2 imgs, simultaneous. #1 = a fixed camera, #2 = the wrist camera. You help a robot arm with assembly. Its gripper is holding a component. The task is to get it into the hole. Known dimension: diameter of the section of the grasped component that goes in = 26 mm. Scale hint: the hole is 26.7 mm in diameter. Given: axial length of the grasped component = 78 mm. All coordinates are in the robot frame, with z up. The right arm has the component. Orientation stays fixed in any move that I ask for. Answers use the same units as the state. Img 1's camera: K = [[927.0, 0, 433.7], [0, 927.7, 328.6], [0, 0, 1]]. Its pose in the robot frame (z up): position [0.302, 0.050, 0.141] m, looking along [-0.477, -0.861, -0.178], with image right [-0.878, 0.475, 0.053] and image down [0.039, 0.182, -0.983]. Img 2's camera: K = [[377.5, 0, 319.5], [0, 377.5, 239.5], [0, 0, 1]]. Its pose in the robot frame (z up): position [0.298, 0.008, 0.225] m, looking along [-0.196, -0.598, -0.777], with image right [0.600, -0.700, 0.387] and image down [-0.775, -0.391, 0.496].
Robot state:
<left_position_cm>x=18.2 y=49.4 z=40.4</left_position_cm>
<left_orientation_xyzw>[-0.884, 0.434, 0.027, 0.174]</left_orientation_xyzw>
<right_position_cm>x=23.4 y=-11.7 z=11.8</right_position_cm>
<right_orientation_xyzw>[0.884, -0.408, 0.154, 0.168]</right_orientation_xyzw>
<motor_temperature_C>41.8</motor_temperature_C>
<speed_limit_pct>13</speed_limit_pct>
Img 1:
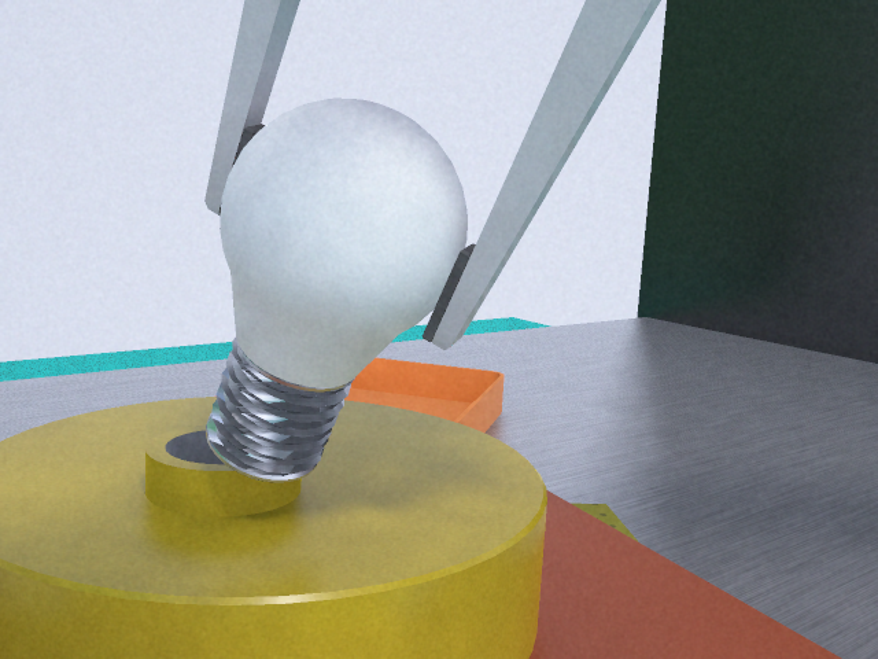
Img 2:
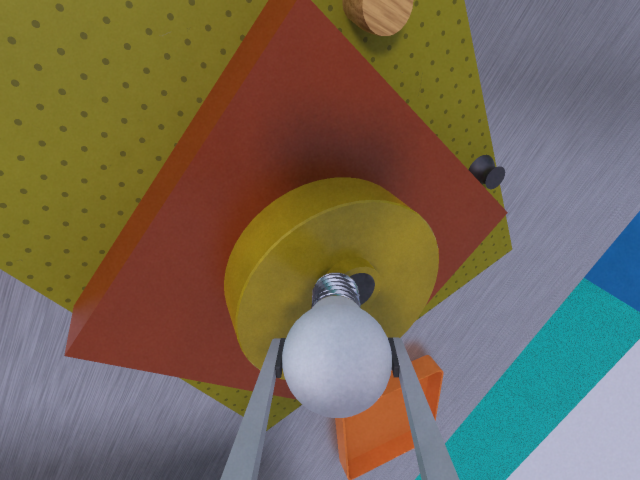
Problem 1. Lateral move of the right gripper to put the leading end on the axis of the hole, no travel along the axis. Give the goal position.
x=23.7 y=-13.5 z=11.8

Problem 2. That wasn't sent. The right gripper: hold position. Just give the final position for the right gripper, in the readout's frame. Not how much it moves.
x=23.4 y=-11.7 z=11.8
